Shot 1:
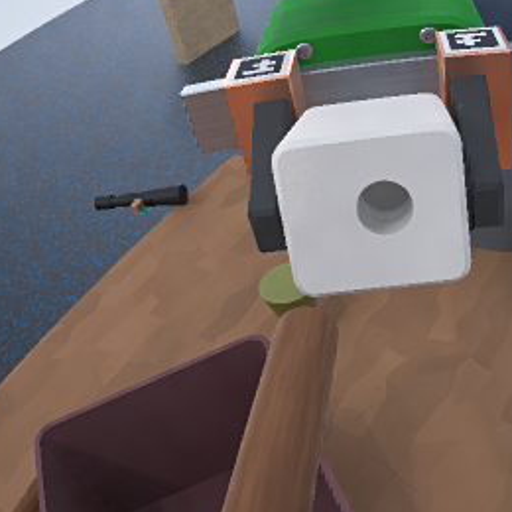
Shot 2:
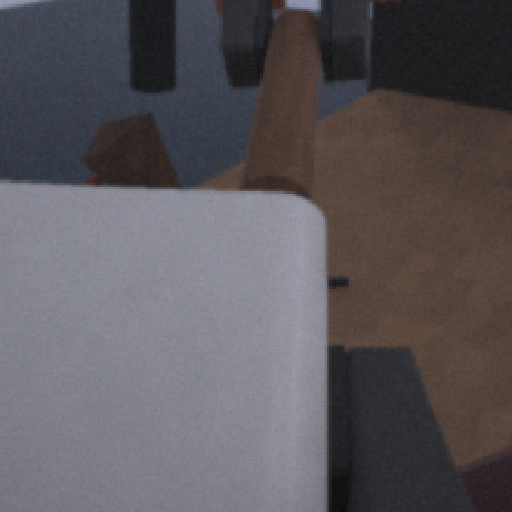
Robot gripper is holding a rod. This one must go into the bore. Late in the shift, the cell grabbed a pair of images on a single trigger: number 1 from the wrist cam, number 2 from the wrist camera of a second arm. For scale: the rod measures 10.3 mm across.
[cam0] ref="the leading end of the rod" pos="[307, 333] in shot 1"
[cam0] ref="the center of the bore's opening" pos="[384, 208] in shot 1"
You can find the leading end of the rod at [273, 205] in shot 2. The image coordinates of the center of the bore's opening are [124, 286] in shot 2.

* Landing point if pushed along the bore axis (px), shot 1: [322, 271]
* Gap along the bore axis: 24.8 mm

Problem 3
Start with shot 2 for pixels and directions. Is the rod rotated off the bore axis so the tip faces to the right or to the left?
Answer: Left
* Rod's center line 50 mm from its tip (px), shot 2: [295, 44]
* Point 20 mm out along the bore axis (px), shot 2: [157, 161]
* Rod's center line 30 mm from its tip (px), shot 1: [277, 467]
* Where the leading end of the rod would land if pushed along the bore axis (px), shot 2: [263, 356]

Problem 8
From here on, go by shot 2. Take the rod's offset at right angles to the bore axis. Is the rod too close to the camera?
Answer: No.

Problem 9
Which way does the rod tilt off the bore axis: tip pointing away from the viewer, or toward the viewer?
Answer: Toward
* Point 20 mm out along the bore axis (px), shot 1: [383, 247]
